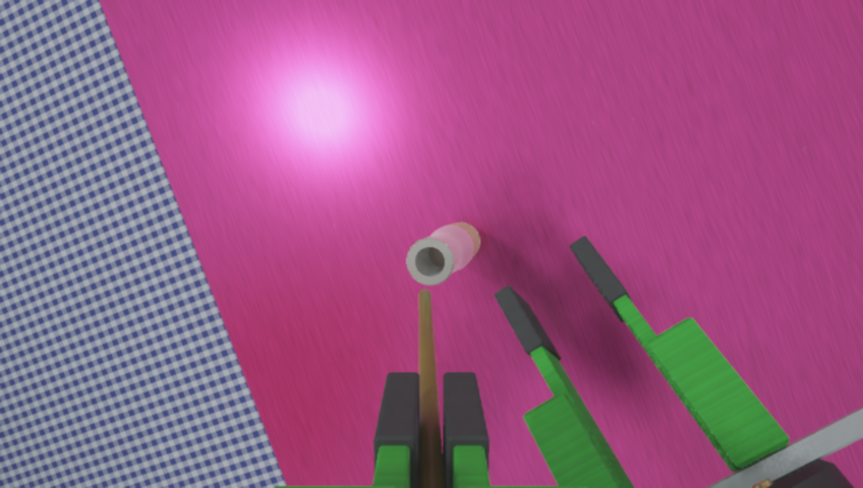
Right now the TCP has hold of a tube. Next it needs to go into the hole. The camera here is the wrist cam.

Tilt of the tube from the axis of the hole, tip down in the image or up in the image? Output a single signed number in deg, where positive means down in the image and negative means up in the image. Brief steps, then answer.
Tip at (424, 295)
50 mm back along its center line: (427, 365)
If it were straight, that would be at (391, 327)
The difference has a component of 38.5 px down in the image
At about 3.76 px/mm, that's 38.5 / 3.76 = 10.2 mm
Its rear end leans asin(10.2 / 50) = 12° that way, so its tip points up in the image
Answer: -12
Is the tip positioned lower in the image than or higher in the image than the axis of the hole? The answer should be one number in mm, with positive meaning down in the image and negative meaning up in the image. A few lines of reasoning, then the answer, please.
Tip at (424, 295), hole at (429, 261)
Gap along the axis ≈ 0.7 mm
Pushed straight in, it lands at (425, 294)
Its miss has a component of 33.2 px down in the image
Scale that way ≈ 2.8 px/mm
Offset = 33.2 / 2.8 = 11.9 mm
Answer: 11.9
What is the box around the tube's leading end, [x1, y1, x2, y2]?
[418, 289, 431, 301]
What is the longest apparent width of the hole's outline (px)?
30 px
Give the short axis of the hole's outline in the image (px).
29 px
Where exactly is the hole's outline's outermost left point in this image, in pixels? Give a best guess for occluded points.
(415, 261)
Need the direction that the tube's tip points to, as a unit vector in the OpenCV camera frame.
[-0.03, -0.28, 0.96]
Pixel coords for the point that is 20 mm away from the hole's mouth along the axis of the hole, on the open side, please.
(419, 268)
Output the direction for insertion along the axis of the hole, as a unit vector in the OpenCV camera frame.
[0.16, -0.07, 0.98]
